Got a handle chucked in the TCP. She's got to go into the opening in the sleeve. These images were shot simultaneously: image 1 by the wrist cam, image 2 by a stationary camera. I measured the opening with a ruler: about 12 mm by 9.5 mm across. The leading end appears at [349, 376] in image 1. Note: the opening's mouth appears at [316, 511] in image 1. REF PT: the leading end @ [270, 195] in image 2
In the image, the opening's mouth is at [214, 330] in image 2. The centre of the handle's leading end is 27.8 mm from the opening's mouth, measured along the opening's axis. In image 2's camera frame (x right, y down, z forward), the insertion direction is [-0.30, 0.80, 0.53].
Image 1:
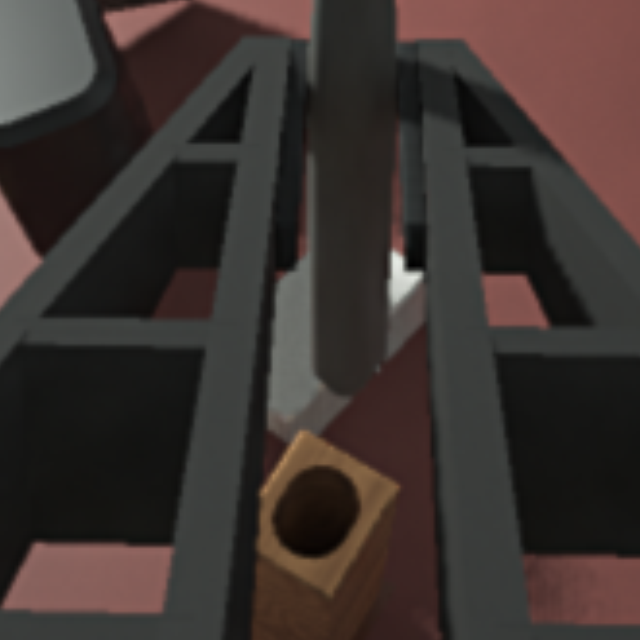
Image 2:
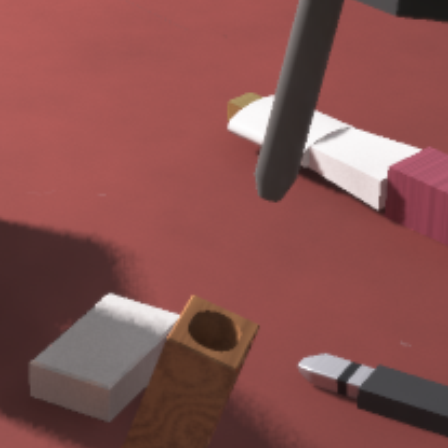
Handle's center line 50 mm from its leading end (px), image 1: [353, 47]
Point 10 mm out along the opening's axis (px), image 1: [319, 481]
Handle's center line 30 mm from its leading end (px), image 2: [311, 39]
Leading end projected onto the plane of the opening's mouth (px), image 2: [221, 313]
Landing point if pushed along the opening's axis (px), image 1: [338, 468]
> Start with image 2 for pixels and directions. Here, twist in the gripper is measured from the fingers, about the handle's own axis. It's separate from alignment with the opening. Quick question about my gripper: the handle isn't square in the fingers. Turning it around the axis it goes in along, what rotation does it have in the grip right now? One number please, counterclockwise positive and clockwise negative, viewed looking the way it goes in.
-30.8°
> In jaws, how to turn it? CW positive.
-30.8°
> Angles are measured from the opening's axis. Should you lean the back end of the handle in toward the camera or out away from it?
toward
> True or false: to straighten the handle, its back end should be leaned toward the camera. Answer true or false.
true
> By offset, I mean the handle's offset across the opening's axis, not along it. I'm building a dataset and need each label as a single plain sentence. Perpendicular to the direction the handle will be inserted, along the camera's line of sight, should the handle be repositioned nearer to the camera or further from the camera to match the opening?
It should be repositioned nearer to the camera.
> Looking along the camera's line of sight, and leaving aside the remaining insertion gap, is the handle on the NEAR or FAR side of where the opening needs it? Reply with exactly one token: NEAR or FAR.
FAR
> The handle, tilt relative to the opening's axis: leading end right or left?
Right
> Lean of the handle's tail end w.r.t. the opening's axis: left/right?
Left
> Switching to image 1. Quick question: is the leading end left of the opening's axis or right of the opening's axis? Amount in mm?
Right, 2 mm
